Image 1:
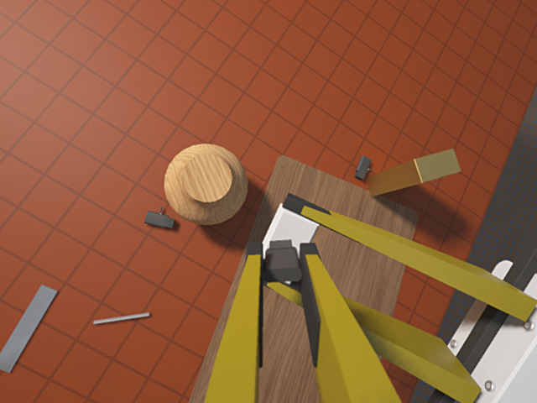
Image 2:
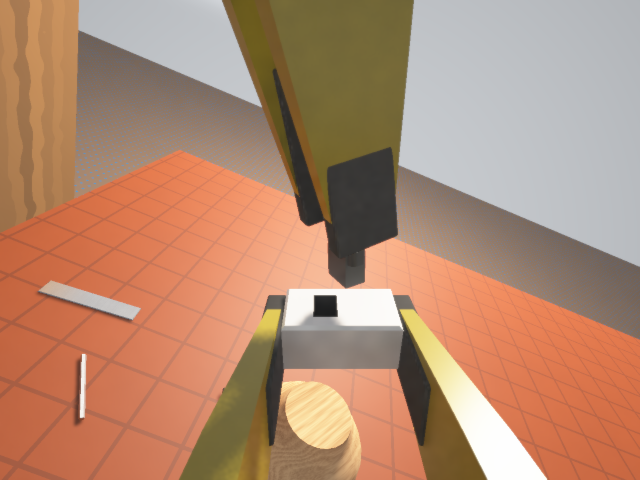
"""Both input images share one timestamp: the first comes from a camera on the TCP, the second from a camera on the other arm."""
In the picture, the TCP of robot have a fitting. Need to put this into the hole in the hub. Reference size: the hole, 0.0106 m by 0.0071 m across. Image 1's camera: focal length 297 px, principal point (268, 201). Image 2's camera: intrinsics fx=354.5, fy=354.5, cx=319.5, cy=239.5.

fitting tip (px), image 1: (280, 246)
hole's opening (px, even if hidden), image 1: (282, 256)
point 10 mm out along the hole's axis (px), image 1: (283, 263)
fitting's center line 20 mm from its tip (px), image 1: (281, 263)
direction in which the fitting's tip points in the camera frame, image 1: [0.02, -0.20, 0.98]
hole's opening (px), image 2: (325, 305)
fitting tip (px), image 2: (346, 278)
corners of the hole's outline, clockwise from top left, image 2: (314, 295), (336, 295), (337, 316), (313, 316)
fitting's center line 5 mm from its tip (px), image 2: (346, 264)
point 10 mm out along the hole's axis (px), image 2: (325, 278)
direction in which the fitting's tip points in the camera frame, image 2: [0.04, 0.90, 0.44]
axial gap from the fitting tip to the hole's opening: 7.3 mm
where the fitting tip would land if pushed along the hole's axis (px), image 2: (345, 297)
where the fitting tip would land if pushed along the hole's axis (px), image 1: (280, 241)
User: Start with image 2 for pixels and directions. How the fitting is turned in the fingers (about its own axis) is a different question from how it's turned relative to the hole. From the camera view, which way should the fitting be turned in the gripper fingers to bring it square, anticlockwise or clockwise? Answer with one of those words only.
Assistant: clockwise
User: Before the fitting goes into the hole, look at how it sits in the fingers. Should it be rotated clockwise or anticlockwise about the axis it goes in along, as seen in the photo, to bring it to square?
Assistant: It should be rotated clockwise.
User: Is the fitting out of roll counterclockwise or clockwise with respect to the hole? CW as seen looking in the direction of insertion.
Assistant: counterclockwise
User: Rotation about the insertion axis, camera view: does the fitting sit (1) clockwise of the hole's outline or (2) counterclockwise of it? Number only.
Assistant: 2
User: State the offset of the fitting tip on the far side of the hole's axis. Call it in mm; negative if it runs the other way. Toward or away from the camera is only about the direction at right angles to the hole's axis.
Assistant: 4.4
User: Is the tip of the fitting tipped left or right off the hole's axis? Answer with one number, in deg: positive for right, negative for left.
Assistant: 2
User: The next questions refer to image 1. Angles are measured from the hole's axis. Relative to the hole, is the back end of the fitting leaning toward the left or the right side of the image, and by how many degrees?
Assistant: Toward the left side, 2 degrees
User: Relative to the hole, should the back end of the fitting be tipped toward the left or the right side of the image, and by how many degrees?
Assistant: Toward the right side, 2 degrees
